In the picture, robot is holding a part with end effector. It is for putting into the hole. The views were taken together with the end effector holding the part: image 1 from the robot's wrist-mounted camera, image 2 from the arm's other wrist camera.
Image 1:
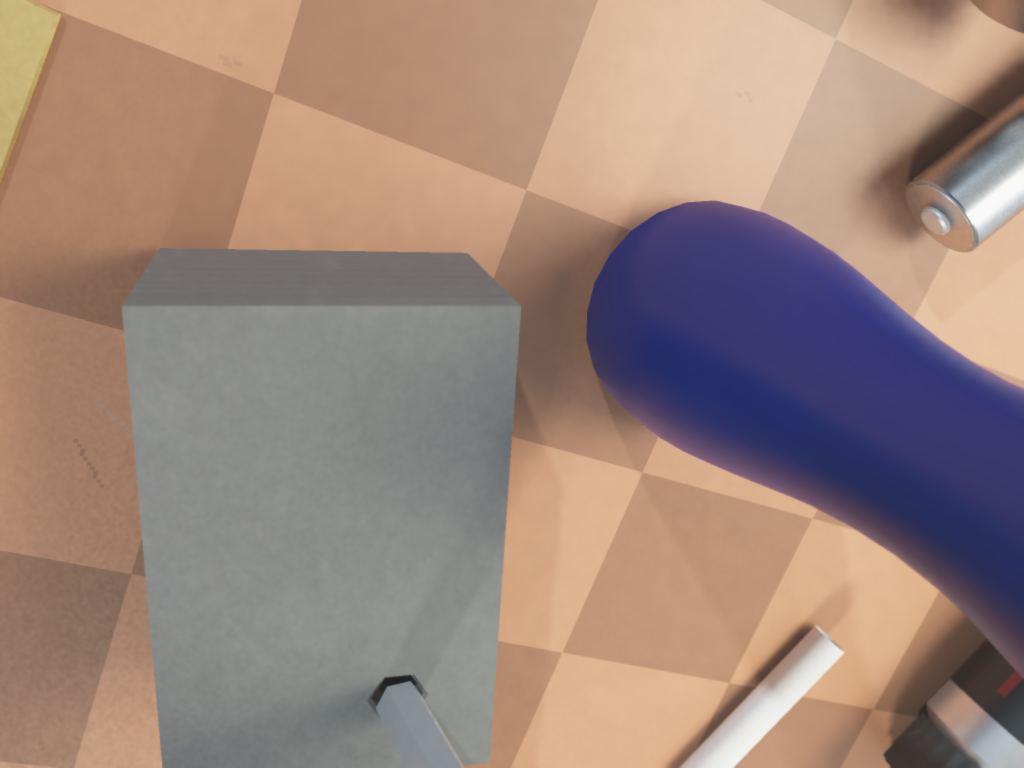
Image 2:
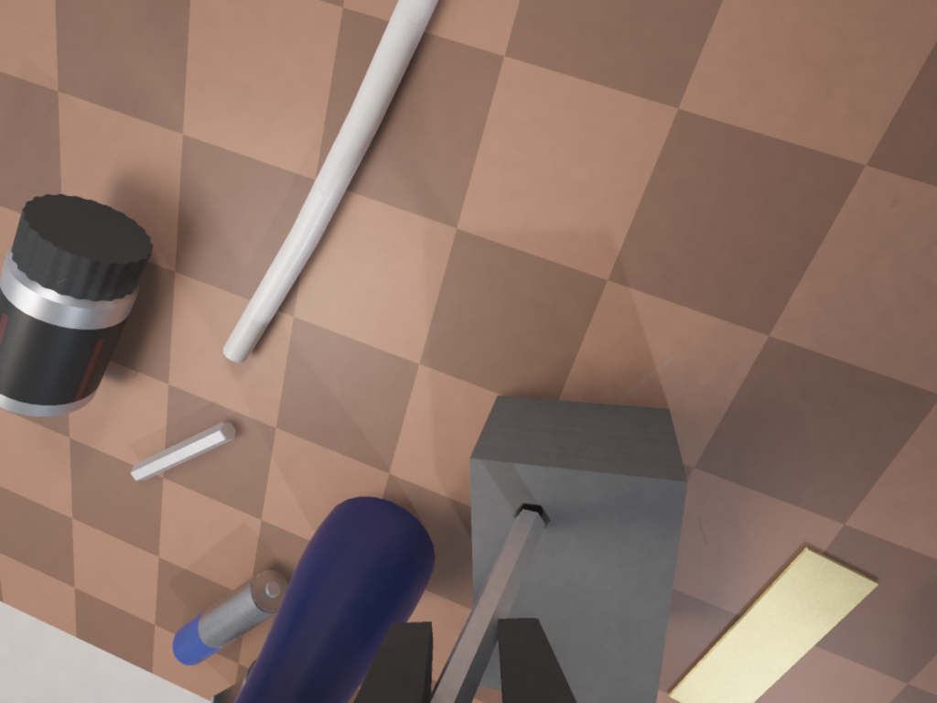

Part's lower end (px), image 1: (398, 700)
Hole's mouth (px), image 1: (397, 697)
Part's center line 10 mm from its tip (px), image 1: (424, 747)
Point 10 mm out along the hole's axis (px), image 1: (408, 754)
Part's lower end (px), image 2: (531, 519)
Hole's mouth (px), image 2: (531, 517)
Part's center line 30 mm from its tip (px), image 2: (473, 647)
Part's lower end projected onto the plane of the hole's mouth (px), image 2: (531, 517)
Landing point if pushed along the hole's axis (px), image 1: (397, 697)
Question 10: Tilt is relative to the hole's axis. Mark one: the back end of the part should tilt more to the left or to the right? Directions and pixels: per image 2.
right
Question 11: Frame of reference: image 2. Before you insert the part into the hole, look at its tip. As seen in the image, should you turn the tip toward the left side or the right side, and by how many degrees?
The left side, 9 degrees
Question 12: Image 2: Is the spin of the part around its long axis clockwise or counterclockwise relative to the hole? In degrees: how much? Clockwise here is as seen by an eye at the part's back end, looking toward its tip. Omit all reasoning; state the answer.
Counterclockwise, 1°
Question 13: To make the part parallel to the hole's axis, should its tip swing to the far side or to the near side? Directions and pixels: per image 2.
Far side
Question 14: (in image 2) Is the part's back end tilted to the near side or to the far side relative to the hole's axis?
Far side
